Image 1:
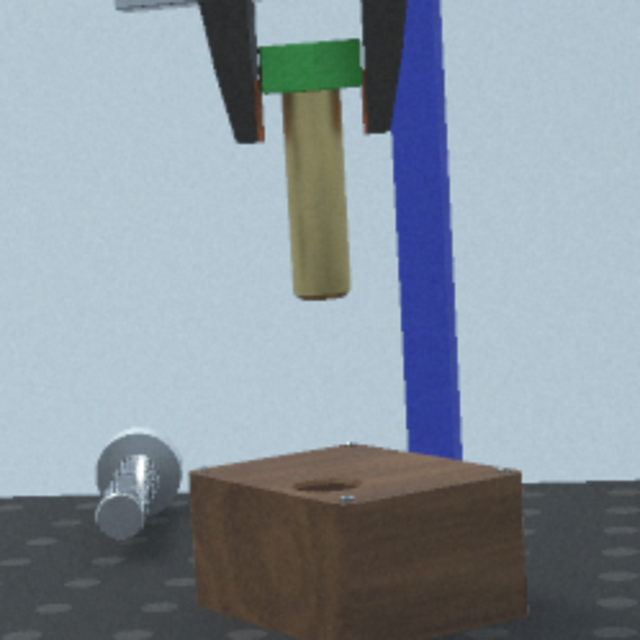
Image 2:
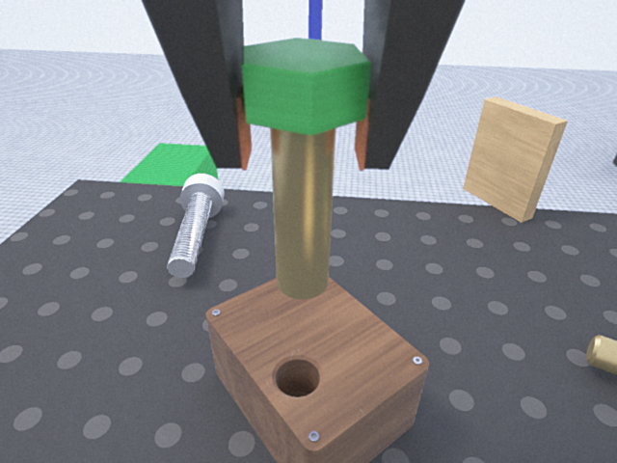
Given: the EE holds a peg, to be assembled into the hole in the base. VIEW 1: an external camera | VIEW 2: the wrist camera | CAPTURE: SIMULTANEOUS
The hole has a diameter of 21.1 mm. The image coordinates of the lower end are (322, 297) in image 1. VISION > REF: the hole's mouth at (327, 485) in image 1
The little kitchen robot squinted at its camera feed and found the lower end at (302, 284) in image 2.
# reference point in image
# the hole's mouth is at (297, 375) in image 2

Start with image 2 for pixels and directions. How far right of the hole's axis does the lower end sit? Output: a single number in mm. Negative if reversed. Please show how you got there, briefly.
Lower end at (302, 284), hole at (297, 375)
Gap along the axis ≈ 63.3 mm
Pushed straight in, it lands at (302, 389)
Its miss has a component of 4.5 px right
Scale that way ≈ 2.17 px/mm
Offset = 4.5 / 2.17 = 2.1 mm
Final answer: 2.1
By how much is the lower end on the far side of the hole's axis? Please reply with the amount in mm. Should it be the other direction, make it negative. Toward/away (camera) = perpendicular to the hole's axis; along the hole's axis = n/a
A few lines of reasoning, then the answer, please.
Image 2: lower end at (302, 284), hole at (297, 375)
Image 1: lower end at (322, 297), hole at (327, 485)
Let g be the gap along the axis, d the offset away from image 2's camera, and s the offset to the right in image 2
s ≈ 2.1 mm
In image 2 it looks 31.7 mm out along the axis: 0.6 g + 0.8 d - 0.01 s = 31.7
In image 1 it looks 60.9 mm out along the axis: 0.98 g + 0.18 d = 60.9
Solving: g = 63.6 mm, d = -8.1 mm
Final answer: -8.1
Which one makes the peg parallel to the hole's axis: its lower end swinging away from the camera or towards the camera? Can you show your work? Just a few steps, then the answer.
Lower end at (302, 284)
50 mm back along its center line: (303, 163)
If it were straight, that would be at (302, 160)
The difference has a component of 2.7 px towards the camera
At about 1.43 px/mm, that's 2.7 / 1.43 = 1.9 mm
Its upper end leans asin(1.9 / 50) = 2° that way, so its lower end points away from the camera
Final answer: Towards
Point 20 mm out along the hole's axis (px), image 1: (324, 425)
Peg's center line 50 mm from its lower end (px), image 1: (313, 142)
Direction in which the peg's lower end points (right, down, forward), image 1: [0.08, 0.98, 0.19]
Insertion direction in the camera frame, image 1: [0.08, 0.98, 0.16]
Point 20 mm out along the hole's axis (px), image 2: (297, 346)
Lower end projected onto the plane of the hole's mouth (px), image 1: (333, 489)
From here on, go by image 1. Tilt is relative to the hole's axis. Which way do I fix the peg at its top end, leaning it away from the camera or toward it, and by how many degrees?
Away from the camera, 2°
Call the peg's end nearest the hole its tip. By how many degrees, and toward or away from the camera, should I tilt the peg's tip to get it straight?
2 degrees, toward the camera.
